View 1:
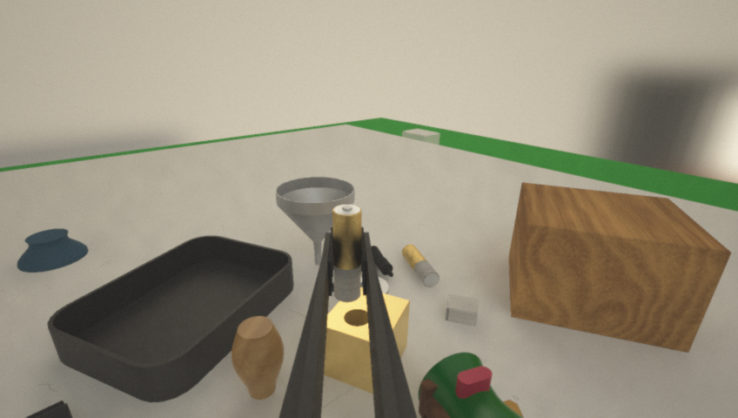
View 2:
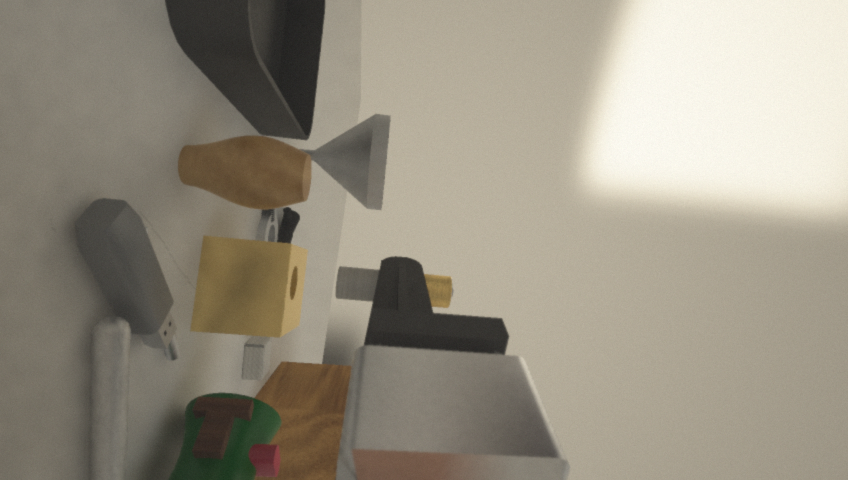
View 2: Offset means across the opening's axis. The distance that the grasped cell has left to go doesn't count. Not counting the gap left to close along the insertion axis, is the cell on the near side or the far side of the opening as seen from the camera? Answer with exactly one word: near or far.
near
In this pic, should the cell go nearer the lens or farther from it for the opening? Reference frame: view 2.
Farther
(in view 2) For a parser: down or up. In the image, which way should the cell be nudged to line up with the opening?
down
